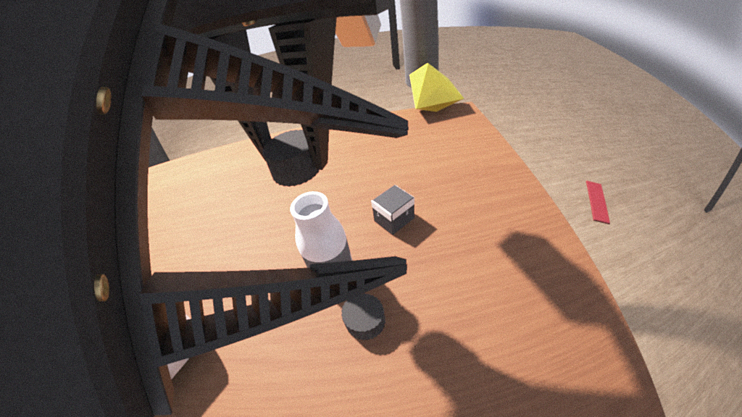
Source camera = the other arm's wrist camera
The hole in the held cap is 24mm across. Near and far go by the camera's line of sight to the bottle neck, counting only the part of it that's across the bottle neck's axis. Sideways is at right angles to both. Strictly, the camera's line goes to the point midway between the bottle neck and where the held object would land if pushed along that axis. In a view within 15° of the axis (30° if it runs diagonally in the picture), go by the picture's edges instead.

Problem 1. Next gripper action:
It's lined up and straight, so guide it straight on.
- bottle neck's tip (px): x=308, y=204
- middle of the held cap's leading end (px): x=296, y=169
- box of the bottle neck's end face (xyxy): [291, 192, 326, 218]
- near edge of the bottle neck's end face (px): x=313, y=216
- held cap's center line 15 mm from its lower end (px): x=289, y=147
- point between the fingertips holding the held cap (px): x=294, y=161
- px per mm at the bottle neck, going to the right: 1.6
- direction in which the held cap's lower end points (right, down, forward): [0.11, 0.69, 0.71]
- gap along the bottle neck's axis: 27 mm
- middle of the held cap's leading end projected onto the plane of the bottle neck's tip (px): x=308, y=204
